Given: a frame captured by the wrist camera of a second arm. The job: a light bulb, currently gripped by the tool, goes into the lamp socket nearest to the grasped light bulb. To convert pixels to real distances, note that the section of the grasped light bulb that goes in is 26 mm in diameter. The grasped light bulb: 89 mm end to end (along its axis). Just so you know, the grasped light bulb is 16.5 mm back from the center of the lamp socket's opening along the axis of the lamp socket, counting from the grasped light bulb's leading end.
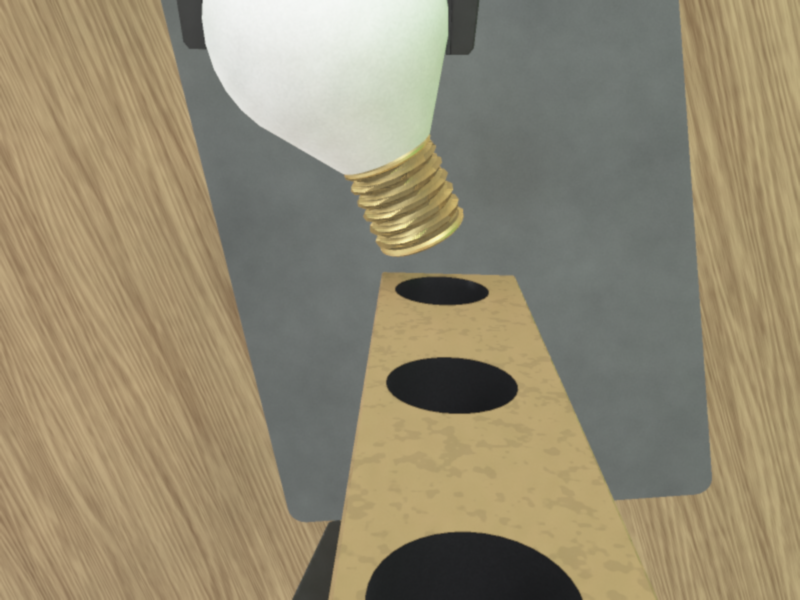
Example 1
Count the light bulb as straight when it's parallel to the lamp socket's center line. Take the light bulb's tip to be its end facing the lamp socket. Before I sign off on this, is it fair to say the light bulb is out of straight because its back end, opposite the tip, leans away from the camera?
No

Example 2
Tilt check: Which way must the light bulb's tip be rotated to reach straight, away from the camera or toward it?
The tip must be rotated 11° toward the camera.

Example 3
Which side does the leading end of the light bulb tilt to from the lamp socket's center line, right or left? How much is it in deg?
right, 24 deg

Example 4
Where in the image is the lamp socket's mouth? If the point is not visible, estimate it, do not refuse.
(441, 290)

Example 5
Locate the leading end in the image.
(422, 233)

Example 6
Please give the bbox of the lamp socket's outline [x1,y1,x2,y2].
[395, 276, 489, 305]

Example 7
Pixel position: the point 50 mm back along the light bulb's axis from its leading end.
(345, 63)

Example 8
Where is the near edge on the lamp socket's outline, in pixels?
(442, 305)

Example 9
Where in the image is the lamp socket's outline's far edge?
(441, 276)

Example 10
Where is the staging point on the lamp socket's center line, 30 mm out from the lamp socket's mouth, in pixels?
(446, 185)

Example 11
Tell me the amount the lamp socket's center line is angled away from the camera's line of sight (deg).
72 deg

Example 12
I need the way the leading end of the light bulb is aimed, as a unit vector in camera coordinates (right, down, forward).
[0.40, 0.81, 0.44]

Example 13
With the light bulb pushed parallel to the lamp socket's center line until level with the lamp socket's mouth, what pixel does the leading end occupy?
(420, 289)
